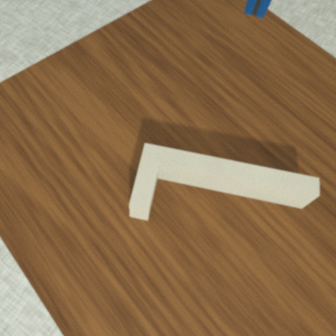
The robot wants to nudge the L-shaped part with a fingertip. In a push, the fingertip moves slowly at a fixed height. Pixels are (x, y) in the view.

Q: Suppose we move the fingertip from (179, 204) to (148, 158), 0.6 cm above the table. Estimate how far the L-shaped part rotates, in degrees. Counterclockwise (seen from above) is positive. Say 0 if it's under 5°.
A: -19
